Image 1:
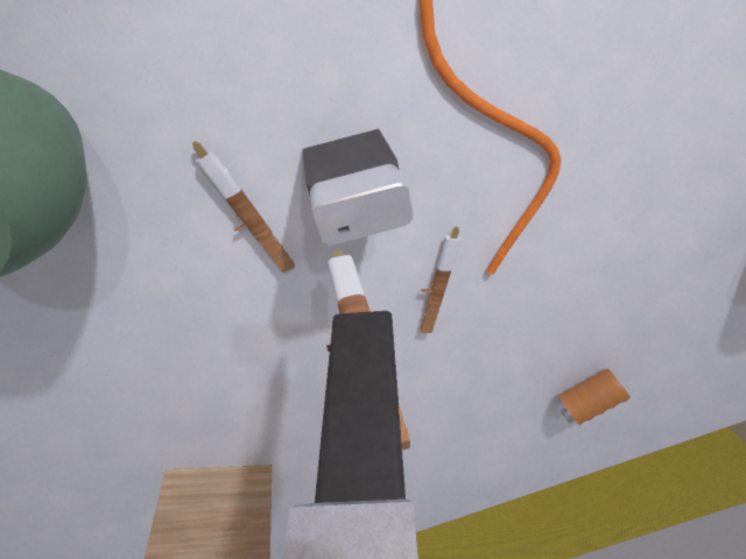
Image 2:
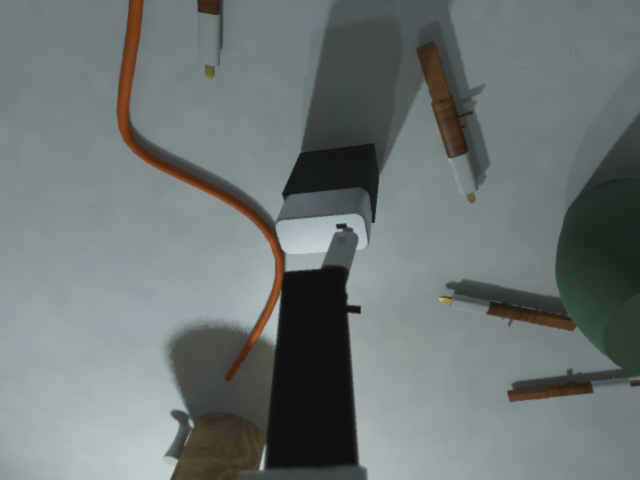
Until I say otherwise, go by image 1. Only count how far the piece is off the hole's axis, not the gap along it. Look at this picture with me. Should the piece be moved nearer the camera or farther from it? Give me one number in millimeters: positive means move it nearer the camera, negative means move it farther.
+5 mm
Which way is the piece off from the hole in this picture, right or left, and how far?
Left, 5 mm
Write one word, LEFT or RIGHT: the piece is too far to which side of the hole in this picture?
LEFT
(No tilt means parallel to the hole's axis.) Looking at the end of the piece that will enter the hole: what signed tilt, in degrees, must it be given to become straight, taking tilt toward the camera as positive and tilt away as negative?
-5°
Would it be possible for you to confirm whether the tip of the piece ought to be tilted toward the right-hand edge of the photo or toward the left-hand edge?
It ought to be tilted toward the right-hand edge.
